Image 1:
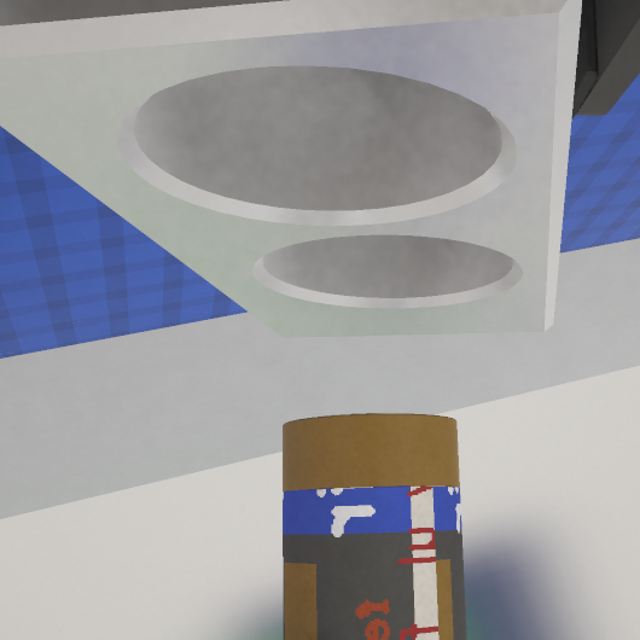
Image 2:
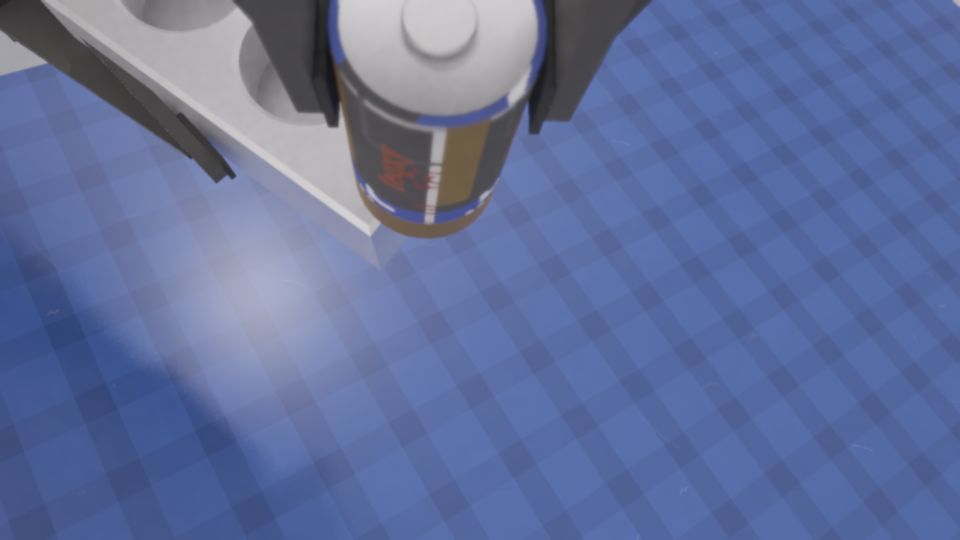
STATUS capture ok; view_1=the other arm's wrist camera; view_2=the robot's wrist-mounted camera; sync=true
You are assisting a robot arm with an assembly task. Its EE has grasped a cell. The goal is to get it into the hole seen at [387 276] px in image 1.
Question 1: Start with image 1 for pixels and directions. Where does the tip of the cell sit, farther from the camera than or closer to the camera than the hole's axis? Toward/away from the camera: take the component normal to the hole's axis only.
farther
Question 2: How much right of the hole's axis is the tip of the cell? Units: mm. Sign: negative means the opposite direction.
-2.0
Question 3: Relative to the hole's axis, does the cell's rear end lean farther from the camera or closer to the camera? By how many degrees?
0°
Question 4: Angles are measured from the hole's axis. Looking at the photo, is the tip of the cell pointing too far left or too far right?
It's pointing too far left.
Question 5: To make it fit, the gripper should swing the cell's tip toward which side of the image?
Right
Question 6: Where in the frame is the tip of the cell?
[369, 421]
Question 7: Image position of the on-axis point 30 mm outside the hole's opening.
[384, 554]
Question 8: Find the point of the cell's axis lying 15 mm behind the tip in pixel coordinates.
[372, 525]
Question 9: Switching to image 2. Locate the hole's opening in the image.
[307, 56]
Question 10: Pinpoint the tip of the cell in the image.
[426, 170]
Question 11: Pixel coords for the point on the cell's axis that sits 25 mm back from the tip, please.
[431, 113]
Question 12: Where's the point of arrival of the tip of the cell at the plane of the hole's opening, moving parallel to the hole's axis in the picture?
[426, 190]
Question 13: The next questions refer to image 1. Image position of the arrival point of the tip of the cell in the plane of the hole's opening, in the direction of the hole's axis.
[370, 342]
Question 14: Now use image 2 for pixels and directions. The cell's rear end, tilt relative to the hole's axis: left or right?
right
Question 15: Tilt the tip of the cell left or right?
Right
